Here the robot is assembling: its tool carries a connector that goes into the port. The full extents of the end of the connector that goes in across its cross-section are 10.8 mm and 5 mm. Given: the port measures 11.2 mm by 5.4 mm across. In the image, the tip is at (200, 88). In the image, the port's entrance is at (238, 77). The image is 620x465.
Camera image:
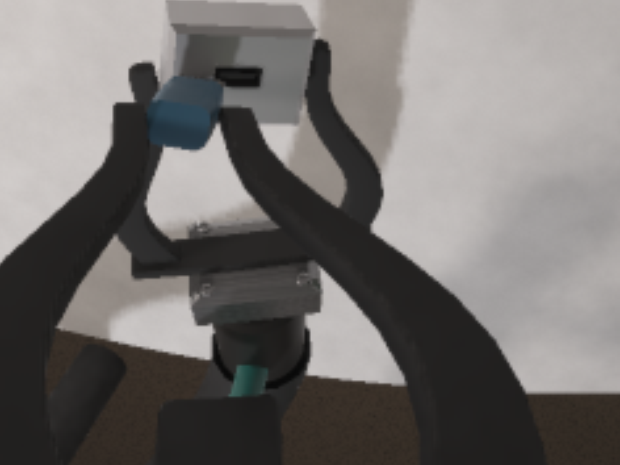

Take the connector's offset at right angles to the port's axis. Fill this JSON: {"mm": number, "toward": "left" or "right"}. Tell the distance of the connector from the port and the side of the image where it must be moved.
{"mm": 9.1, "toward": "right"}
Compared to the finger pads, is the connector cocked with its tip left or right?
right
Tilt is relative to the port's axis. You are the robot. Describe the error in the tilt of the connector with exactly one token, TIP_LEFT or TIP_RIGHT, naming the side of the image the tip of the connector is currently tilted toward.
TIP_RIGHT
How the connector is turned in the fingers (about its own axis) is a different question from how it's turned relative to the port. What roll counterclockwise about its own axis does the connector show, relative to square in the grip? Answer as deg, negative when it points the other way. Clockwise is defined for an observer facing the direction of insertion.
-2
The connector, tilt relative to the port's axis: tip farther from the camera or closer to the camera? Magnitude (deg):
farther, 18 deg
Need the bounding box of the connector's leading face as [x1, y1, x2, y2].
[176, 74, 224, 101]
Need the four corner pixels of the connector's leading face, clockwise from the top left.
(178, 74), (224, 80), (222, 101), (176, 95)
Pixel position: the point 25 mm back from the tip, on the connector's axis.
(180, 120)
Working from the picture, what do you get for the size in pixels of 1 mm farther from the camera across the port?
3.7
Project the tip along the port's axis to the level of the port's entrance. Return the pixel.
(199, 83)
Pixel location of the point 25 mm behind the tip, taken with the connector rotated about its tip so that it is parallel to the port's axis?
(212, 148)
